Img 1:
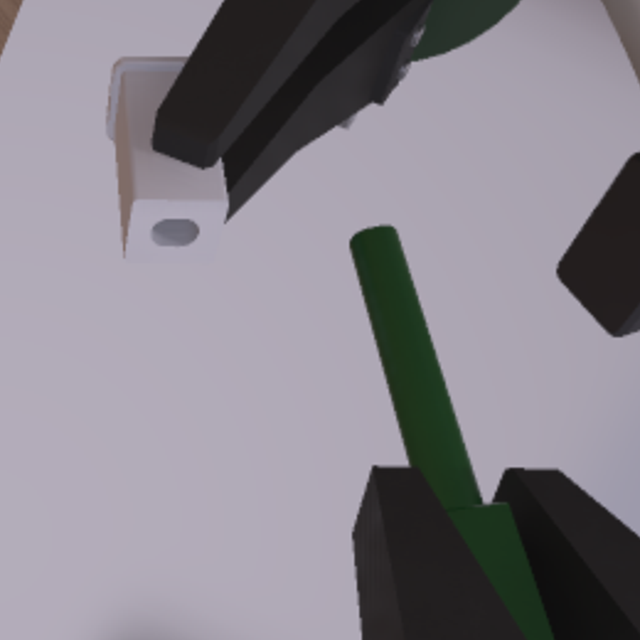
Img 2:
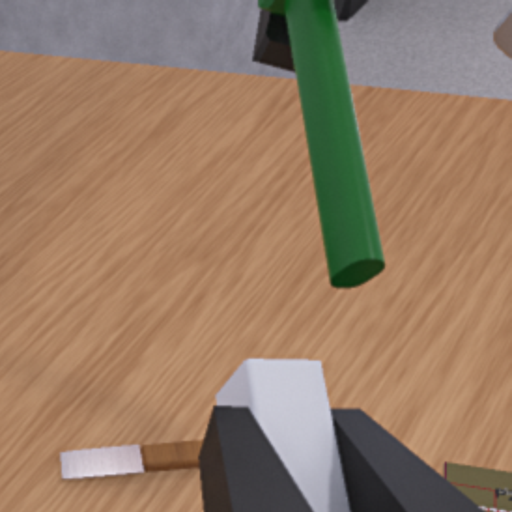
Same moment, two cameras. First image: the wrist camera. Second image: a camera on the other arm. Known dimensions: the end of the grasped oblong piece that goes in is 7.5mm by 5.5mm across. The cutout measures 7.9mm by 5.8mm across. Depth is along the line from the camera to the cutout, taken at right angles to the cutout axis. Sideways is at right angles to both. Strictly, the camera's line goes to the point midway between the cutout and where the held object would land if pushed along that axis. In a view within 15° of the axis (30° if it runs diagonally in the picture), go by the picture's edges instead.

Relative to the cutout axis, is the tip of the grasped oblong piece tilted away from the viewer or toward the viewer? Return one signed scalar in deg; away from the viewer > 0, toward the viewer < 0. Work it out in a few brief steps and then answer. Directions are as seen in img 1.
Tip at [373, 240]
50 mm back along its center line: [446, 486]
If it were straight, that would be at [440, 495]
The difference has a component of 7.4 px toward the viewer
At about 3.89 px/mm, that's 7.4 / 3.89 = 1.9 mm
Its rear end leans asin(1.9 / 50) = 2° that way, so its tip points away from the viewer
Answer: 2
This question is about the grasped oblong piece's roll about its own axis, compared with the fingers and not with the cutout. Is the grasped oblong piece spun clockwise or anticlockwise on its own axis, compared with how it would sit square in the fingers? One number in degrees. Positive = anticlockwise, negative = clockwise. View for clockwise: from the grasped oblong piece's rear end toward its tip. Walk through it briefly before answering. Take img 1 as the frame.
Across its tip, its midline runs from [349, 245] to [397, 234]
Square in the fingers, that would run from [350, 239] to [396, 240]
So it's rolled about 17° anticlockwise
Answer: 17
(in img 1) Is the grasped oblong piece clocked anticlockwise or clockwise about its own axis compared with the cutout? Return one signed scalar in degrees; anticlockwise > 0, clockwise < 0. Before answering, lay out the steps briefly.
Across its tip, its midline runs from [349, 245] to [397, 234]
Matched to the cutout, that would run from [350, 239] to [396, 240]
So it's rolled about 17° anticlockwise
Answer: 17
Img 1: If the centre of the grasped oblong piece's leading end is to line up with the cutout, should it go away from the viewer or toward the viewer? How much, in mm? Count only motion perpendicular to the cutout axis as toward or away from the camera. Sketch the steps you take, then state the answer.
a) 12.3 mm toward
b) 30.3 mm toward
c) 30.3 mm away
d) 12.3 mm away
Img 1: tip at [373, 240], cutout at [174, 232]
Img 2: tip at [357, 274], cutout at [265, 379]
Let g be the gap along the axis, d the offset away from img 1's camera, and s the offset to the right in img 1
s ≈ 29.8 mm
In img 1 it looks 6.6 mm out along the axis: 0.67 g + 0.73 d - 0.09 s = 6.6
In img 2 it looks 12.6 mm out along the axis: 0.91 g + 0.31 d + 0.28 s = 12.6
Solving: g = 0.5 mm, d = 12.3 mm
Answer: a
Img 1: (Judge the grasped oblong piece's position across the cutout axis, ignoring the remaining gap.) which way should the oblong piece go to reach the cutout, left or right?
left
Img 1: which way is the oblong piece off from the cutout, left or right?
right
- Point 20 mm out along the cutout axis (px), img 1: [185, 324]
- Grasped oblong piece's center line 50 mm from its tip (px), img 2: [311, 21]
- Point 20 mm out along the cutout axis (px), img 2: [250, 285]
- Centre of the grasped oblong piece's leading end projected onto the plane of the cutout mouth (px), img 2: [357, 275]
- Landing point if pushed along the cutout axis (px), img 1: [372, 238]
